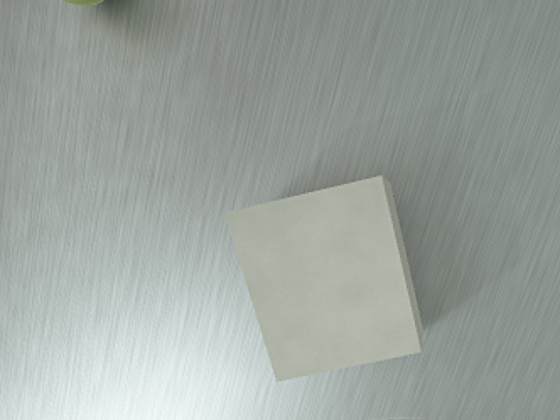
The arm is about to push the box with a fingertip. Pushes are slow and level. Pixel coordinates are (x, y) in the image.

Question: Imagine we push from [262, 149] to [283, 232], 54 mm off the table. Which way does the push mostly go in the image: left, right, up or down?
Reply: down

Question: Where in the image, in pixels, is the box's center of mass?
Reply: [335, 278]

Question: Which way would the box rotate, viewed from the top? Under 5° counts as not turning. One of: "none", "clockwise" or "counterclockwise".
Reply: counterclockwise
